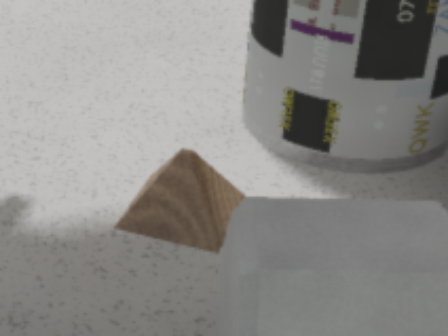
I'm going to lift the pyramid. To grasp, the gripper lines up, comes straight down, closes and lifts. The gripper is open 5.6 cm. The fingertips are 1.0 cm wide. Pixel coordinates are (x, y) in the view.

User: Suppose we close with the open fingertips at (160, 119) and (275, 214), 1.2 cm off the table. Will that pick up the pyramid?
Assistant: No.
